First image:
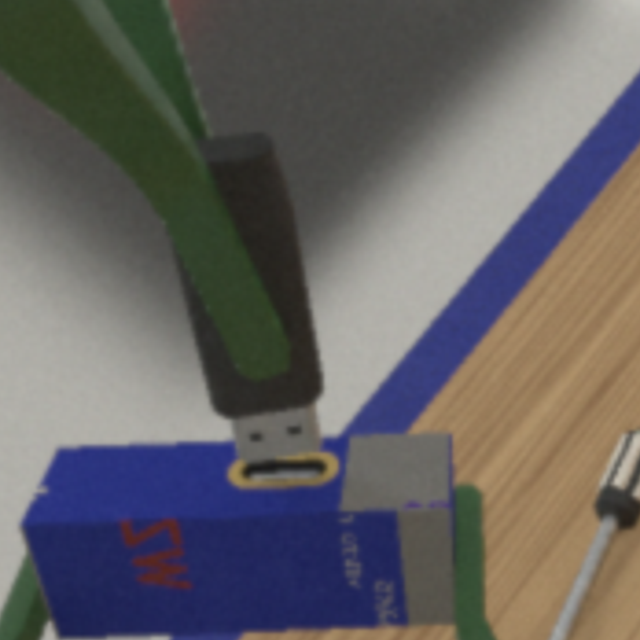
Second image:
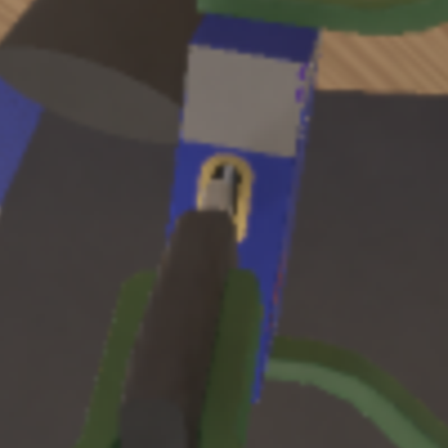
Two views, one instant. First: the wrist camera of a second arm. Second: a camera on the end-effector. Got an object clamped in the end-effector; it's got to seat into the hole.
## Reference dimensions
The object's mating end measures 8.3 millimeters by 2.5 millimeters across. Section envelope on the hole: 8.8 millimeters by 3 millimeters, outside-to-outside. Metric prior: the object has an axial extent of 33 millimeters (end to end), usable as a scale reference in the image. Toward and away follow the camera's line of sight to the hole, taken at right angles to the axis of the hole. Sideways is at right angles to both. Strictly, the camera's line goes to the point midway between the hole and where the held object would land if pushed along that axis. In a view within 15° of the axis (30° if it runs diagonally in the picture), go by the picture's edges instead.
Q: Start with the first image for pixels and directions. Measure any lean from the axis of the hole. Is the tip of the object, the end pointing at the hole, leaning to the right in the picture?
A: Yes
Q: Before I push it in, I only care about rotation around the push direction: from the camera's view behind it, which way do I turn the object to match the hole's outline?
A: Clockwise
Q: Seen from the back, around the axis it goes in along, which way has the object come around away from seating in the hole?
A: Counterclockwise
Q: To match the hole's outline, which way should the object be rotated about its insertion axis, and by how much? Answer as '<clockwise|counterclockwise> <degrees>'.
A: clockwise 9
